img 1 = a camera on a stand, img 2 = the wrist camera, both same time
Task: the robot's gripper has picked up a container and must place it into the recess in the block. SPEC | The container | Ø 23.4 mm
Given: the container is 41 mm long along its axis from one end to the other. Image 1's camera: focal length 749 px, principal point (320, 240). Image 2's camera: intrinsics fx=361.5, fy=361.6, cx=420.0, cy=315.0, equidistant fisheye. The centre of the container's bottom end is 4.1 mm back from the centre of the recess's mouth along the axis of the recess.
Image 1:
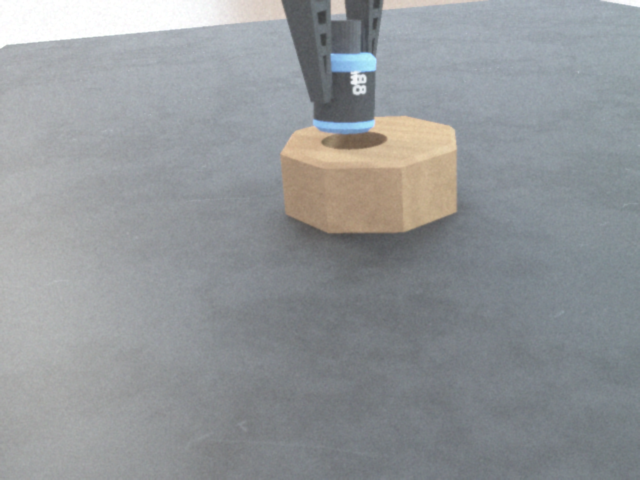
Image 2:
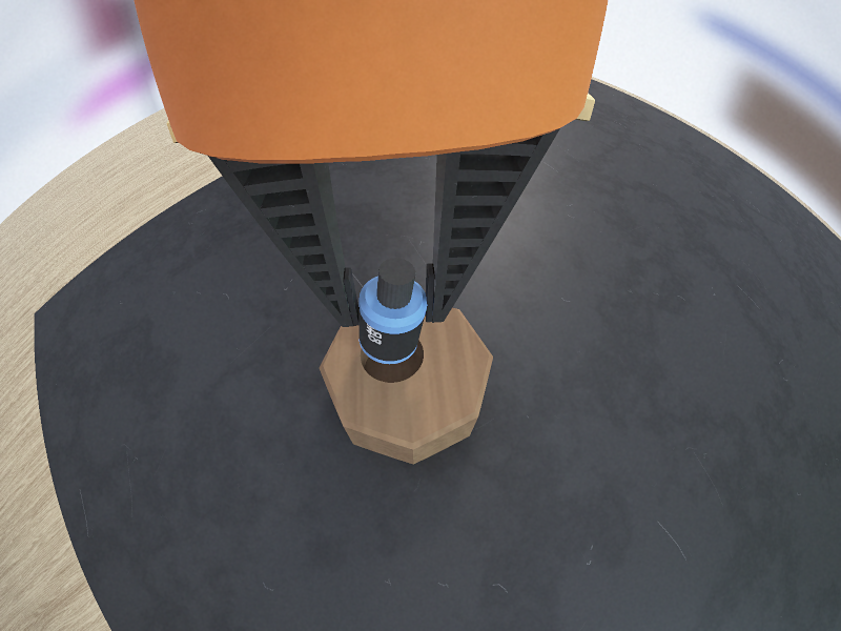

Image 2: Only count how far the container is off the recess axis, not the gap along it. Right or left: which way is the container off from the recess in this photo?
It's off to the left.

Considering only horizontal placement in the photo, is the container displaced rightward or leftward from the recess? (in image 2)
It's displaced leftward.

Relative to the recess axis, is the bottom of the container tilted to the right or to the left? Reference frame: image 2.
Left

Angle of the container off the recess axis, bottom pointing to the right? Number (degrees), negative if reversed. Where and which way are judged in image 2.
-7

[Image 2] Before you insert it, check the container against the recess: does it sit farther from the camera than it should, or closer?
Farther

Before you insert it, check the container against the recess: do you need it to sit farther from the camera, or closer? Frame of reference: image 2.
Closer
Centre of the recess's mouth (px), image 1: (354, 140)
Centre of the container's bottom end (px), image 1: (343, 129)
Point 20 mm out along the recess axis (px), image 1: (351, 88)
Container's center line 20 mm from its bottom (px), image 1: (344, 77)
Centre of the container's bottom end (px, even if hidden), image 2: (388, 340)
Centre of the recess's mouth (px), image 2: (391, 353)
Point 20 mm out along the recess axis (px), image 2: (388, 325)
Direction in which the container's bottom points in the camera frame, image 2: [-0.14, 0.59, 0.80]
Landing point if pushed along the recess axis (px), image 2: (388, 346)
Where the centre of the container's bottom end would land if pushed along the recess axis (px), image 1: (344, 140)

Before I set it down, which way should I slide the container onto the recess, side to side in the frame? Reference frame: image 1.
Right
